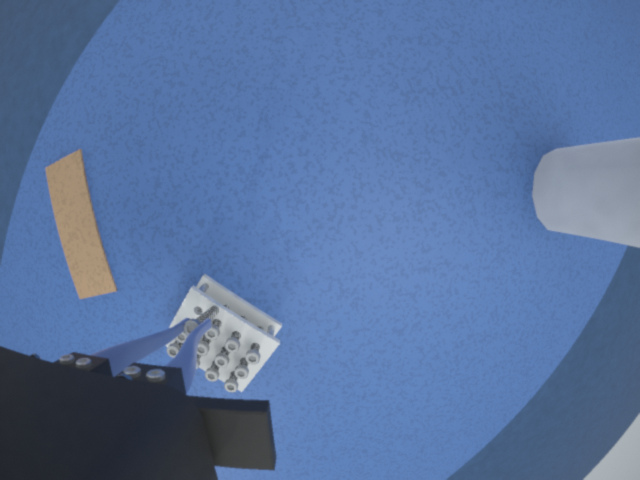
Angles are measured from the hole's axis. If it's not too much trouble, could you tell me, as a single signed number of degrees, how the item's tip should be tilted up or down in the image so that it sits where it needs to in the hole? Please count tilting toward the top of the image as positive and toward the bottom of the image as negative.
+9°
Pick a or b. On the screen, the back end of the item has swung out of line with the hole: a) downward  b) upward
b
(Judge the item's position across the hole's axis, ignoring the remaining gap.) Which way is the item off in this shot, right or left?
It's off to the right.
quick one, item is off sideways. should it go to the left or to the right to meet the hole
to the left
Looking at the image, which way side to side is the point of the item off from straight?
Right
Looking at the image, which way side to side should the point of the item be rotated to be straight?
Left
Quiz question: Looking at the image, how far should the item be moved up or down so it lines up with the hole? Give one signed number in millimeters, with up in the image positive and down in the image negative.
-3.4 mm
